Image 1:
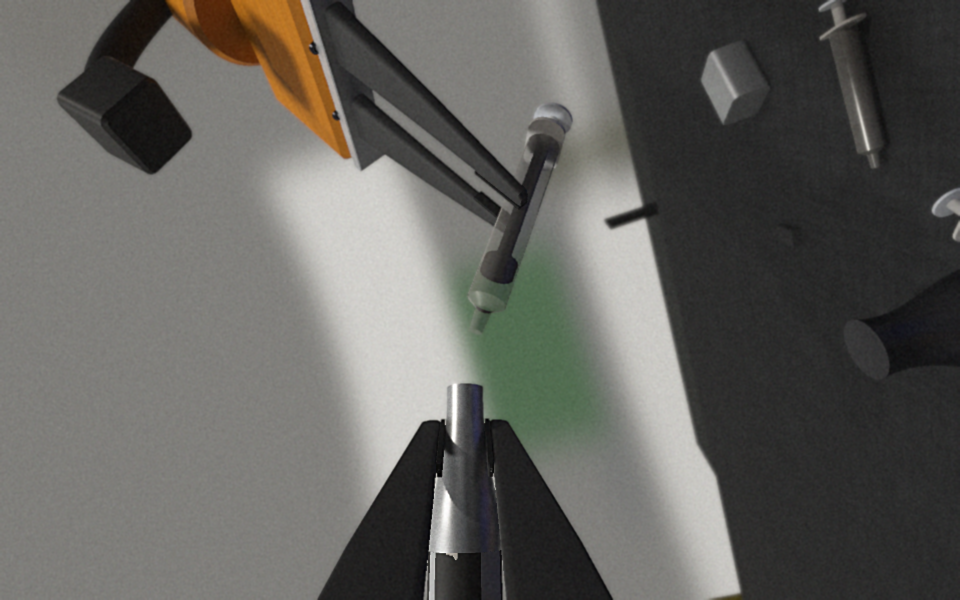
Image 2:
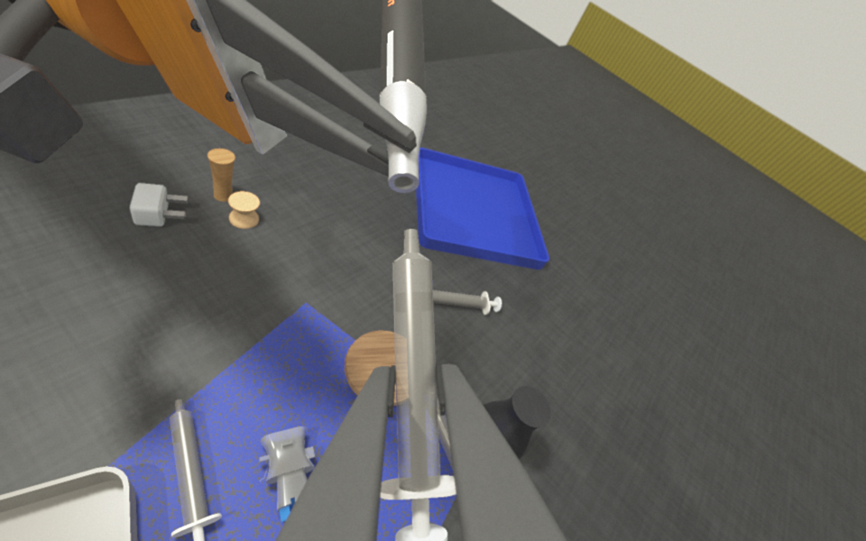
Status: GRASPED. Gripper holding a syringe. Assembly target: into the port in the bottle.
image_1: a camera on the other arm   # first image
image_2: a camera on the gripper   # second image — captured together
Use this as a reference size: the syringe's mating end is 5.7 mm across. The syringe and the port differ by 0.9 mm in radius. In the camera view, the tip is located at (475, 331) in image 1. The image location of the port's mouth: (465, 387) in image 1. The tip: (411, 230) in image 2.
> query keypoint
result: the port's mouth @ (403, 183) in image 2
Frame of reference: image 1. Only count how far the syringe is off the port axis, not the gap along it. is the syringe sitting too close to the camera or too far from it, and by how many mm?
too far from the camera, 2 mm
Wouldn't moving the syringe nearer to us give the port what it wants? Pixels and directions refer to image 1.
Yes
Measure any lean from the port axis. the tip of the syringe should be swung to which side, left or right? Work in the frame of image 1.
right
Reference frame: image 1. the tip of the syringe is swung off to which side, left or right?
left
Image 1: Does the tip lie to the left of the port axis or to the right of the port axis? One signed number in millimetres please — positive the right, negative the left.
3
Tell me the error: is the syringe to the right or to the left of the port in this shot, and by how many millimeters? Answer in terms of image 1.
To the right, 3 millimeters
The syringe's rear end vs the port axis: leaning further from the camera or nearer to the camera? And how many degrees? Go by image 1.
further, 1°
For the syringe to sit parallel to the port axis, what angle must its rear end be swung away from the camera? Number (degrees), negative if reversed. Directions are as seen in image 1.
-1
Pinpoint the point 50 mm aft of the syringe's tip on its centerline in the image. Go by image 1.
(518, 214)
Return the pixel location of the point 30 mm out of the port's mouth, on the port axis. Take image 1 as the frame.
(465, 298)
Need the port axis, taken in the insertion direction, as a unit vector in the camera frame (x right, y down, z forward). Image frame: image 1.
[0.02, 0.91, -0.41]
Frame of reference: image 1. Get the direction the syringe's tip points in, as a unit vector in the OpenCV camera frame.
[-0.32, 0.86, -0.41]
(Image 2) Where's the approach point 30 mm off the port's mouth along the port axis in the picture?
(404, 251)
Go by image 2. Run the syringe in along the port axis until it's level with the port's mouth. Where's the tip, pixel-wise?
(410, 189)
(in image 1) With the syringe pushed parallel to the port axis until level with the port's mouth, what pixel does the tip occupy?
(476, 389)
